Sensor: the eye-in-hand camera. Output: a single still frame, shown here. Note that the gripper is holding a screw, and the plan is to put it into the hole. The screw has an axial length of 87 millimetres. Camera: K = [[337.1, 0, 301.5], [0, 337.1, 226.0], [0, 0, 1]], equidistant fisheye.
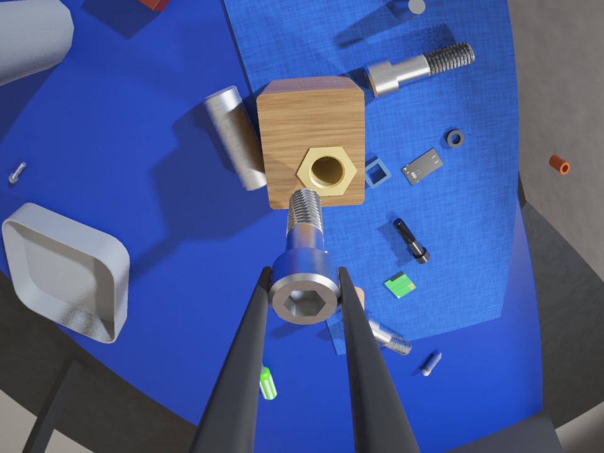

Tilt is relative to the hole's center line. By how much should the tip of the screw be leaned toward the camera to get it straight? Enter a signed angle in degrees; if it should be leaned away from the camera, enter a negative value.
-2°

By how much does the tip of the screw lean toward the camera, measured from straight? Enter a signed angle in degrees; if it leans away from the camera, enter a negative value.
2°

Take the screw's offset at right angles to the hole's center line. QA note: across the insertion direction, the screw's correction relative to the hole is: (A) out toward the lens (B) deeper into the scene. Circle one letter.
A

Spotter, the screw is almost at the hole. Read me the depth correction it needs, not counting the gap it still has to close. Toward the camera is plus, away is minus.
+13.1 mm

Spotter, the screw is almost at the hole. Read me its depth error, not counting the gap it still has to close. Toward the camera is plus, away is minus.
-13.1 mm

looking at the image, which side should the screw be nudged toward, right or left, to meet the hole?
right
